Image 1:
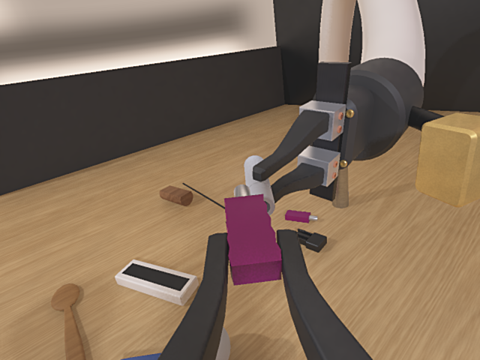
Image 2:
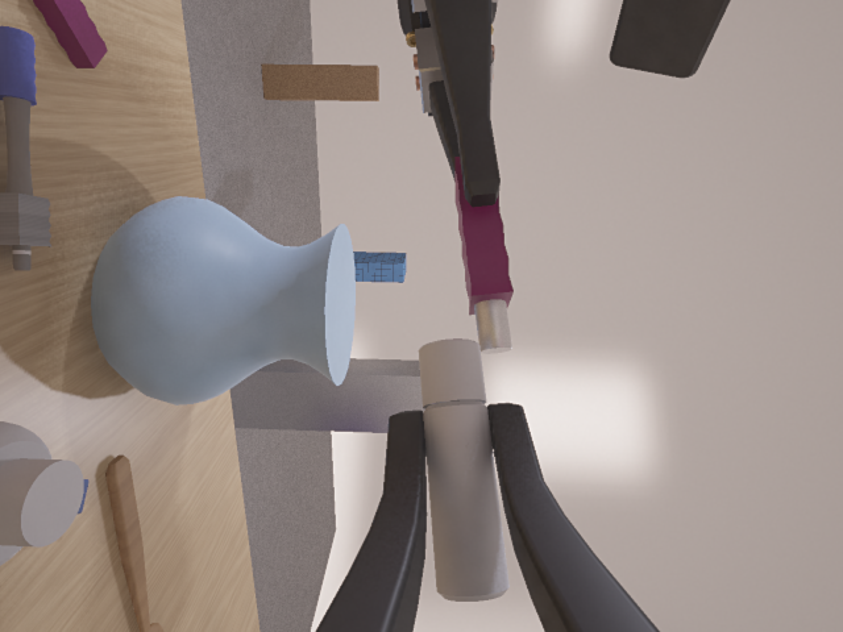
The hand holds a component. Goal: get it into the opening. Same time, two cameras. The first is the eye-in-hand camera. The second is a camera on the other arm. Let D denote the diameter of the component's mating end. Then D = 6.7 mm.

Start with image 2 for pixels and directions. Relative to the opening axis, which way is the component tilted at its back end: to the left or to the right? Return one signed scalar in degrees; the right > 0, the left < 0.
-0.3
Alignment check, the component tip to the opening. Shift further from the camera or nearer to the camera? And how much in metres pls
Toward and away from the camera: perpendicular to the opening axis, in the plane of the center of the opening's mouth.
Nearer, 0.008 m
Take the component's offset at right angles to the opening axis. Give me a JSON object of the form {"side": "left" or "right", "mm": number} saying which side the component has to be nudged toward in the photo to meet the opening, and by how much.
{"side": "left", "mm": 9}
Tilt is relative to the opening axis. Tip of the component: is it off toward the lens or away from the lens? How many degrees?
Away from the lens, 3.9°
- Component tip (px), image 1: [241, 190]
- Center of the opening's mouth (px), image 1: [261, 207]
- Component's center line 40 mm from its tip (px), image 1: [256, 267]
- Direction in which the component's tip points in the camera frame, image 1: [-0.08, -0.48, 0.87]
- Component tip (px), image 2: [496, 350]
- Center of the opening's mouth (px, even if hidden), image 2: [448, 346]
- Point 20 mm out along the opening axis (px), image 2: [439, 252]
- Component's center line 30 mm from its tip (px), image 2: [478, 218]
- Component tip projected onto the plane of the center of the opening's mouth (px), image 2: [496, 352]
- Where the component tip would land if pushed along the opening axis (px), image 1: [241, 190]
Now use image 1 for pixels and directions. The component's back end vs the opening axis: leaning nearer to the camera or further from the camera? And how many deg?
Further, 0.6°
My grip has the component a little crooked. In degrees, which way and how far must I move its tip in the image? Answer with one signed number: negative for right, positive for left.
-3.8°
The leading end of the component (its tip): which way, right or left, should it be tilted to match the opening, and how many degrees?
Right, 3.8°
